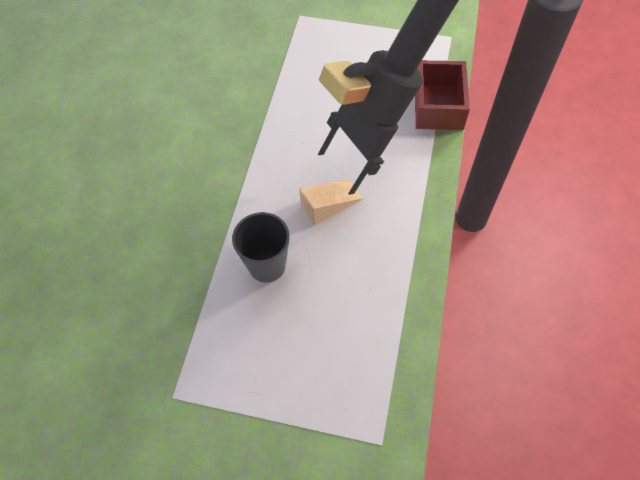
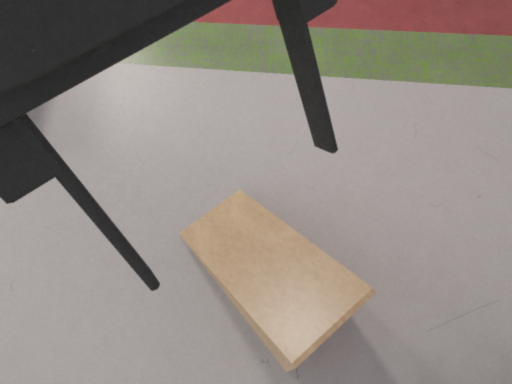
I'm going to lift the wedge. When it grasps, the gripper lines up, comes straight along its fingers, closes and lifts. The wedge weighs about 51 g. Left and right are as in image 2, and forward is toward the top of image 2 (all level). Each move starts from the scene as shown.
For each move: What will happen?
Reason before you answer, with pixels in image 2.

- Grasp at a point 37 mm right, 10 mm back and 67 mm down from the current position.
Open fingertips: (267, 334) and (376, 237)
Their height above the table: 1 mm
Way in: a finger hits the wedge at (233, 289).
Answer: A finger hits the wedge on the way in.

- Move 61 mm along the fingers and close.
Open fingertips: (226, 364) and (351, 254)
Their height above the table: 15 mm
Way in: clear.
The fingers overlap it by 21 mm from their tips.
Width at the pads: 39 mm
Once gripped, the pads press on it head-on.
Weight: about 51 g
Center of mass: (278, 284)
The pads can hold that.
Answer: It's held firmly, and lifts cleanly.

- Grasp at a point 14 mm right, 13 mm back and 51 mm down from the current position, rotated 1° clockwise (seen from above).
Open fingertips: (212, 336) and (338, 232)
Their height above the table: 16 mm
Way in: clear.
The fingers overlap it by 14 mm from their tips.
Width at the pads: 39 mm
Once gripped, the pads press on it head-on.
Weight: about 51 g
Center of mass: (278, 284)
The pads can hold that.
Answer: It's held firmly, and lifts cleanly.

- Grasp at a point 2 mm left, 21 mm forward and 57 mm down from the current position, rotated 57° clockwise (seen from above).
Open fingertips: (176, 198) and (316, 238)
Their height above the table: 11 mm
Way in: clear.
The fingers overlap it by 9 mm from their tips.
They meet a corner or a slope.
That's too steep for friction to hold.
Answer: It slips out as the fingers close.

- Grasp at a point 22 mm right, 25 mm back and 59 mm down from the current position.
Open fingertips: (232, 368) and (353, 260)
Their height above the table: 9 mm
Way in: clear.
The fingers overlap it by 27 mm from their tips.
Width at the pads: 39 mm
Once gripped, the pads press on it head-on.
Weight: about 51 g
Center of mass: (278, 284)
The pads can hold that.
Answer: It's held firmly, and lifts cleanly.

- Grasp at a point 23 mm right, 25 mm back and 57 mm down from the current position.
Open fingertips: (234, 368) and (356, 259)
Their height above the table: 10 mm
Way in: clear.
The fingers overlap it by 26 mm from their tips.
Width at the pads: 39 mm
Once gripped, the pads press on it head-on.
Weight: about 51 g
Center of mass: (278, 284)
The pads can hold that.
Answer: It's held firmly, and lifts cleanly.

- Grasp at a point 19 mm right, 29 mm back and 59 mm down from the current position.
Open fingertips: (226, 380) and (349, 270)
Their height above the table: 9 mm
Way in: clear.
The fingers overlap it by 28 mm from their tips.
Width at the pads: 39 mm
Once gripped, the pads press on it head-on.
Weight: about 51 g
Center of mass: (278, 284)
The pads can hold that.
Answer: It's held firmly, and lifts cleanly.

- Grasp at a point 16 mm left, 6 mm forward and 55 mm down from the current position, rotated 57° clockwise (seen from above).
Open fingertips: (145, 222) and (291, 265)
Their height above the table: 13 mm
Way in: a finger hits the wedge at (305, 238).
Answer: A finger hits the wedge on the way in.
